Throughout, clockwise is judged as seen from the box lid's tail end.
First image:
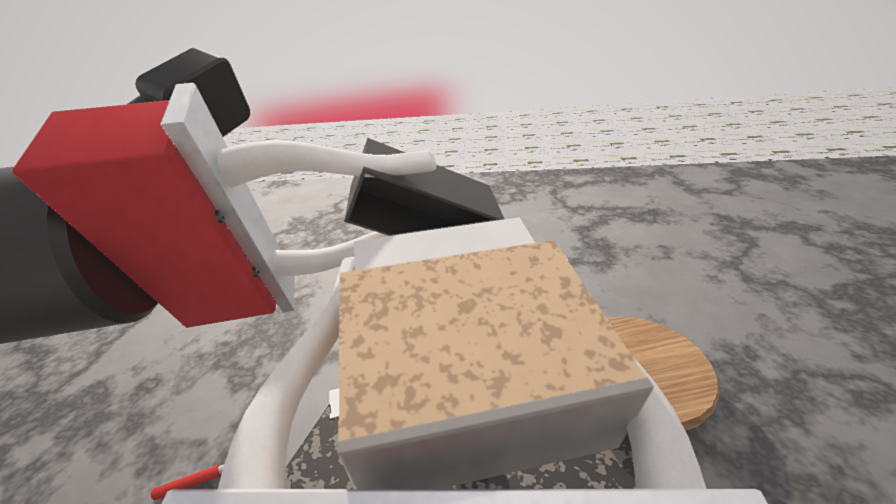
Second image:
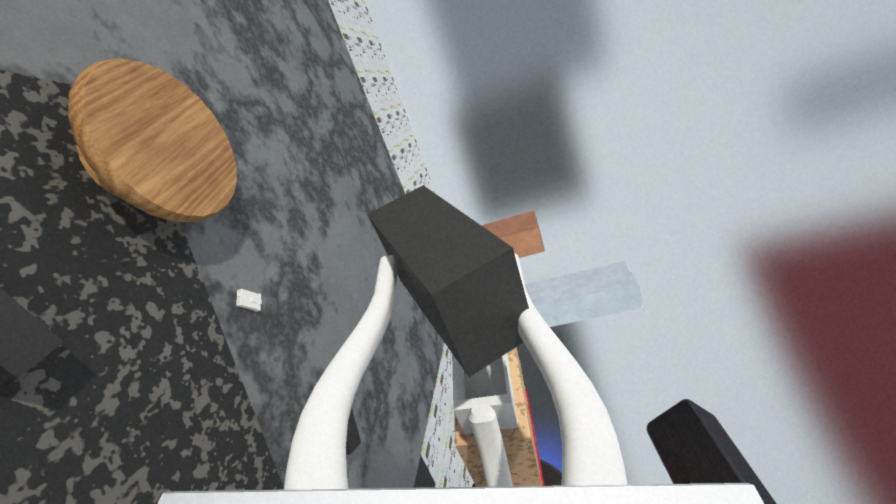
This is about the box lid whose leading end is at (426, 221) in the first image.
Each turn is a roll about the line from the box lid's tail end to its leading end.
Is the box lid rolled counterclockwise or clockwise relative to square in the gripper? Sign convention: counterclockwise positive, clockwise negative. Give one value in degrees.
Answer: 26

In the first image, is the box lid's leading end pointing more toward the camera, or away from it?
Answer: Toward

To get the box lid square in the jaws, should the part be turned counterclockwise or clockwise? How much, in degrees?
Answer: Clockwise, 26°
